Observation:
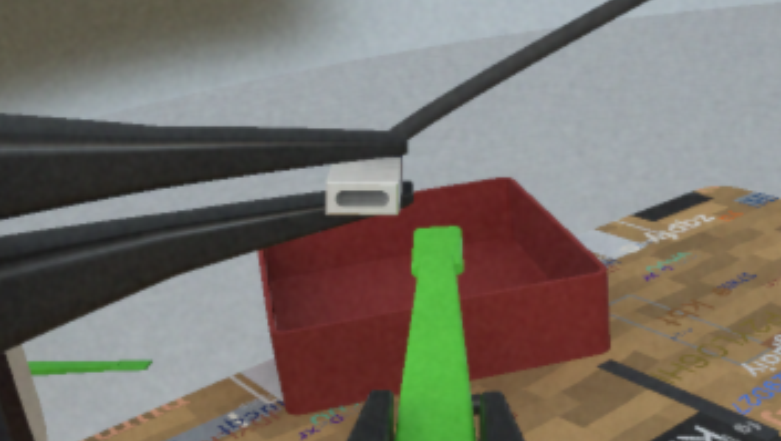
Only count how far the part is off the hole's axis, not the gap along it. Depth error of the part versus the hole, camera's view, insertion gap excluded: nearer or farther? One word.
farther

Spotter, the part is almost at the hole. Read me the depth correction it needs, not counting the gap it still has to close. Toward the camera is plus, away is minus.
+4.3 mm

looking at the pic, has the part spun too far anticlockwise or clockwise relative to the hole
anticlockwise

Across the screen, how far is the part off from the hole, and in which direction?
13.6 mm to the right

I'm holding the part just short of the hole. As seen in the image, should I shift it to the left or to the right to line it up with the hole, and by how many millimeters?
To the left, 13.6 mm
